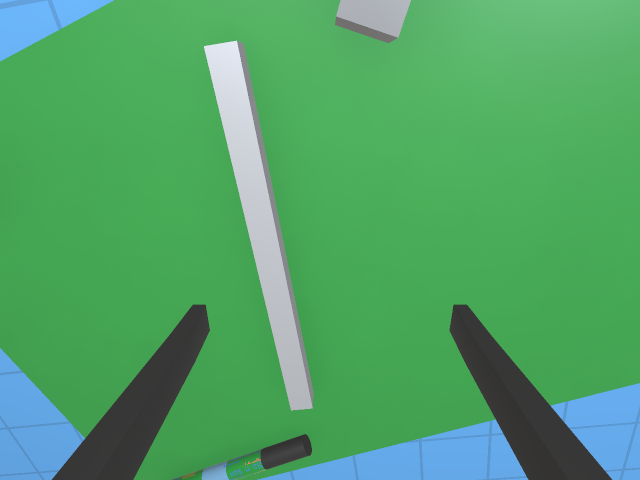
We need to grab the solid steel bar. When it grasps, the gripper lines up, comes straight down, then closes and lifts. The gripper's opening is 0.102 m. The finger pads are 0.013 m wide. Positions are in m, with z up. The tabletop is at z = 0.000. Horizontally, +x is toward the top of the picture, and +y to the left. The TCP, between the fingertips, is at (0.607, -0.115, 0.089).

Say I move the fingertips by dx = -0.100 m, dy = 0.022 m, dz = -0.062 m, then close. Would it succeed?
No

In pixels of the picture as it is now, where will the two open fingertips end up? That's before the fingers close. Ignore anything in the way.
(220, 383) and (369, 383)

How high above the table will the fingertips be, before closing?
0.026 m

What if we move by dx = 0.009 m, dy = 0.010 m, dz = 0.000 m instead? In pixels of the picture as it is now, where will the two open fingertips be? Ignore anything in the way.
(180, 299) and (428, 299)

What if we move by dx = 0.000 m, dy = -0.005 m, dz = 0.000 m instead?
(220, 318) and (464, 318)

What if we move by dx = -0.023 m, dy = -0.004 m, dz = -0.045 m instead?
(243, 303) and (426, 303)
